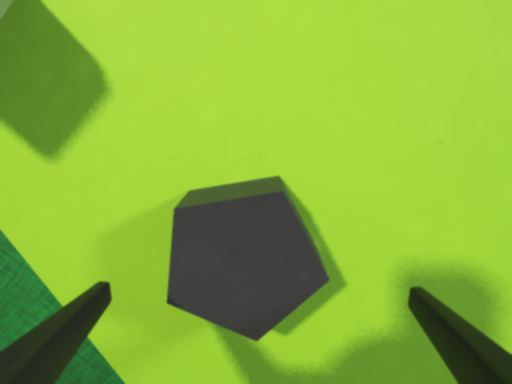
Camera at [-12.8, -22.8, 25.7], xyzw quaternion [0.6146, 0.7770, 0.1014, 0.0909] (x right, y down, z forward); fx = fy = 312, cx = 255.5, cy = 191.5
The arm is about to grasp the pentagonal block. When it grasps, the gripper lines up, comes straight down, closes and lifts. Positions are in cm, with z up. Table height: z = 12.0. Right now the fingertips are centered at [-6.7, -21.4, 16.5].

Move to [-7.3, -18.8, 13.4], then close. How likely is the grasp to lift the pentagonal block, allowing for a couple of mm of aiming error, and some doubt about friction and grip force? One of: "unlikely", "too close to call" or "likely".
unlikely
